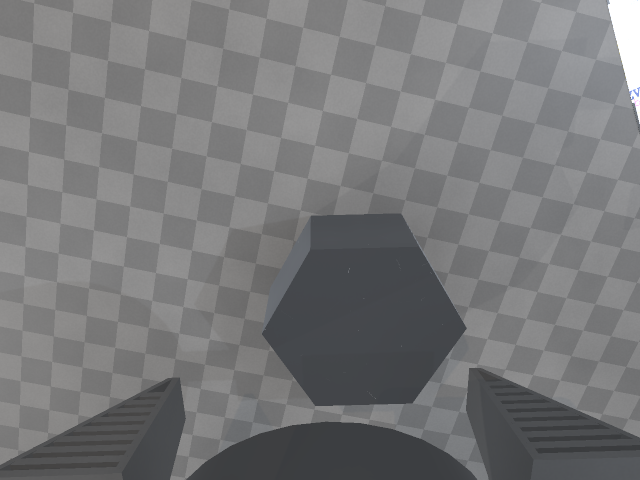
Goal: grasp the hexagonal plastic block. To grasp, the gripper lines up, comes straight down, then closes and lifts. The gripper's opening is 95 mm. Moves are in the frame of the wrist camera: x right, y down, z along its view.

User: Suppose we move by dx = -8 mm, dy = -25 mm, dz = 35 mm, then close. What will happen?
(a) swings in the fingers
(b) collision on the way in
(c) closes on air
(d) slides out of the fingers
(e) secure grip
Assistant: b

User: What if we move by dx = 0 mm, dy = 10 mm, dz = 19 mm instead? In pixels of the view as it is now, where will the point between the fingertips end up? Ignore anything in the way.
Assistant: [324, 405]

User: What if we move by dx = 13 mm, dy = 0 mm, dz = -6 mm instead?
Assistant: [364, 398]

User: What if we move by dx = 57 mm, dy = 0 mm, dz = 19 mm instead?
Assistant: [477, 378]

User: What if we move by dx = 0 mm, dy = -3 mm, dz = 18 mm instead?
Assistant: [324, 371]

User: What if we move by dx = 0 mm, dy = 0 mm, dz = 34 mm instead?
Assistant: [324, 368]

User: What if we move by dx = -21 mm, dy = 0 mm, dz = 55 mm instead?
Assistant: [275, 356]
